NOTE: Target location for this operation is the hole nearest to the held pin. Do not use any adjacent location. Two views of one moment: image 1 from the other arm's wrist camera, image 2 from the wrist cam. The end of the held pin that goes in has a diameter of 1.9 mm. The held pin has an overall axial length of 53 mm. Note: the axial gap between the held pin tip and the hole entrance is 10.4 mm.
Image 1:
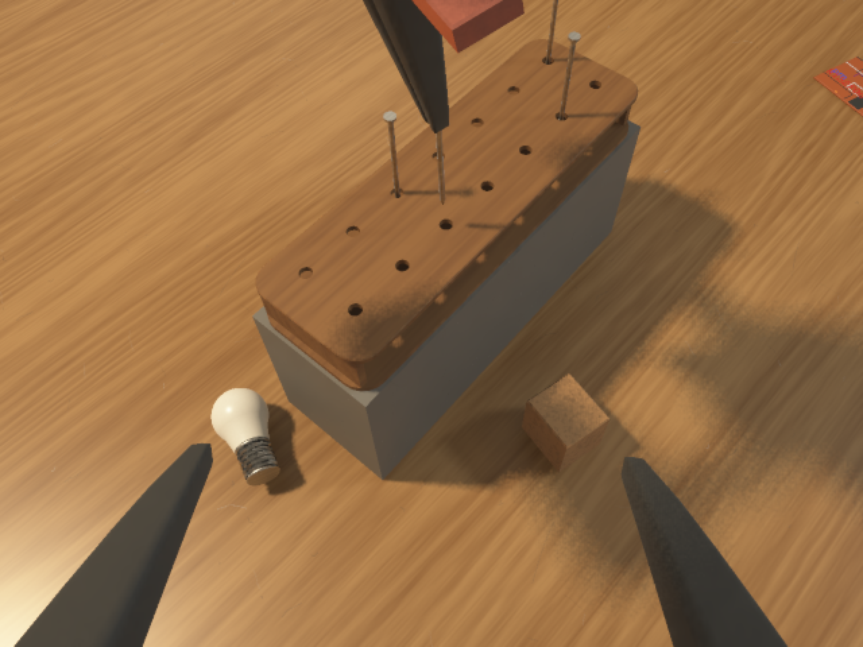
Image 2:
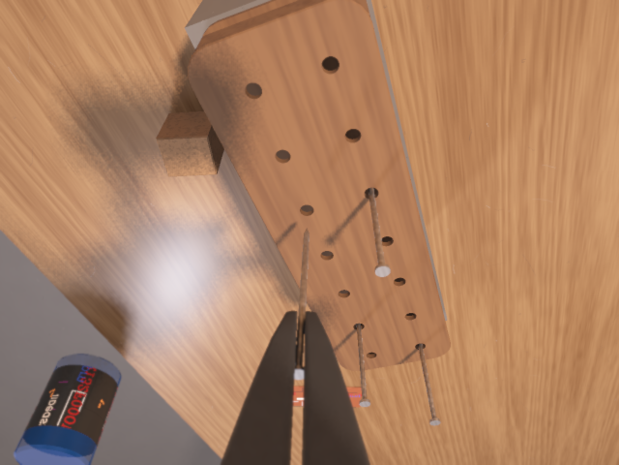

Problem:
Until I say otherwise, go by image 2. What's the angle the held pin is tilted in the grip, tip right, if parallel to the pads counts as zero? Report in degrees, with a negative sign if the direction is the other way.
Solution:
1
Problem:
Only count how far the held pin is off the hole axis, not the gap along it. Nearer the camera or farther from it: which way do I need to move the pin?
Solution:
Farther from it.
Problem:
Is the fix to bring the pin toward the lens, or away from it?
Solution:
Away from the lens, 1.0 mm.
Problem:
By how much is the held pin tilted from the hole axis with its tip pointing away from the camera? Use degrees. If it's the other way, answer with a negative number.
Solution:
2
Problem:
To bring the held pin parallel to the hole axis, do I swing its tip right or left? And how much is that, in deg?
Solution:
Left, 1 deg
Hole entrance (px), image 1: (446, 224)
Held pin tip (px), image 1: (442, 204)
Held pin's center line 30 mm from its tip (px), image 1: (439, 139)
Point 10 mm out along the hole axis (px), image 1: (445, 204)
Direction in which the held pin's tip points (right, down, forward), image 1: [0.05, 0.50, 0.87]
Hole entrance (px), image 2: (306, 210)
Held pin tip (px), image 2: (307, 228)
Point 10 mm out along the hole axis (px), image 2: (306, 230)
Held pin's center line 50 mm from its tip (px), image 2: (298, 362)
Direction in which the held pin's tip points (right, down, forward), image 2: [0.03, -0.63, 0.77]
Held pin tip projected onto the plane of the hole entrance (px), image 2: (307, 208)
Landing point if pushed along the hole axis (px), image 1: (443, 225)
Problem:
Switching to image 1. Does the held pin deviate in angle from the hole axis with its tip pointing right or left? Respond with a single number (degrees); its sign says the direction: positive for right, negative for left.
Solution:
1
